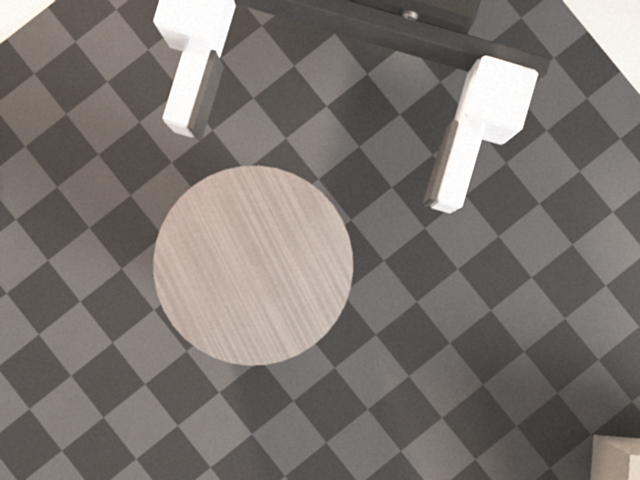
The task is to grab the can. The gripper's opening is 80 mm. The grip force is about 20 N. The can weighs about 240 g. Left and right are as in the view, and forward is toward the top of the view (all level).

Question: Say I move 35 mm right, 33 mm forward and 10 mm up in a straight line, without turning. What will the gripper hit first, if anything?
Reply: Nothing
